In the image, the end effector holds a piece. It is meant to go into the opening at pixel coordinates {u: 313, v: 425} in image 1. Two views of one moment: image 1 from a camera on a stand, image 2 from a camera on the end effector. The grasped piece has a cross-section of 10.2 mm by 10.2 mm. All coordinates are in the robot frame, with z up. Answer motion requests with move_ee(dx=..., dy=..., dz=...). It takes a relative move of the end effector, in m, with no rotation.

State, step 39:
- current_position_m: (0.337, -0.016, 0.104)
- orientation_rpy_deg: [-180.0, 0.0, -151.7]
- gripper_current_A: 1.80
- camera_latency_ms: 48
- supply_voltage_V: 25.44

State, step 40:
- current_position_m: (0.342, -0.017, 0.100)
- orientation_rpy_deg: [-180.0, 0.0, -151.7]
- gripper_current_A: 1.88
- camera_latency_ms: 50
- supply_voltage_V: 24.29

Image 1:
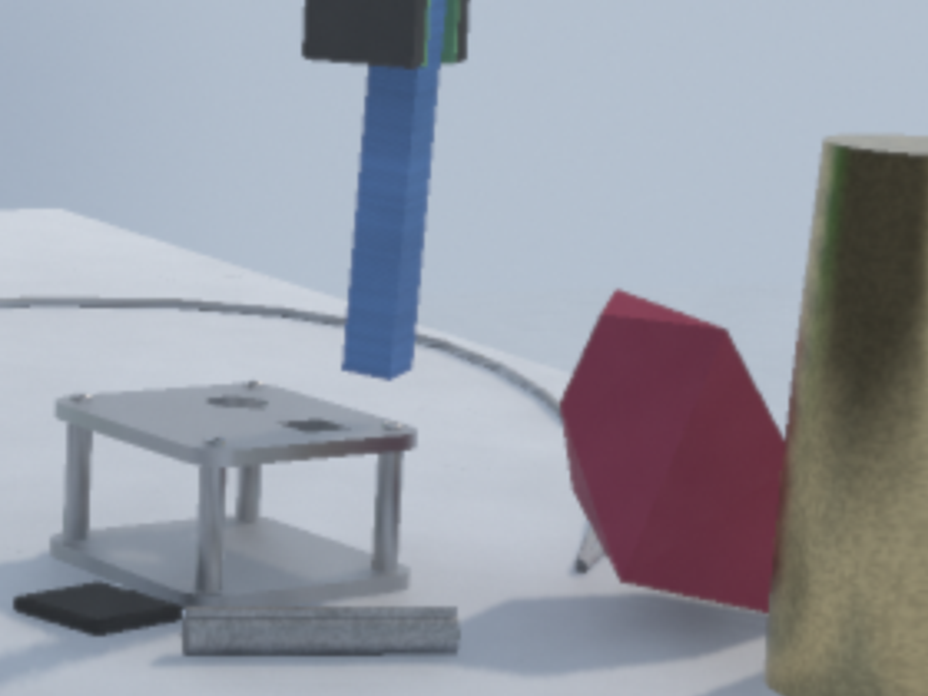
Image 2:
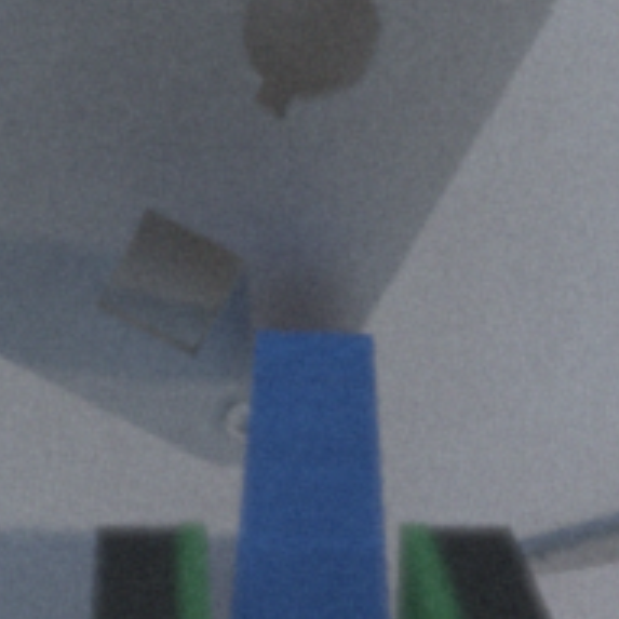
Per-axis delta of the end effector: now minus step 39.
(0.005, -0.001, -0.004)

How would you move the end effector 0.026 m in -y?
move_ee(dx=0.000, dy=-0.026, dz=0.000)
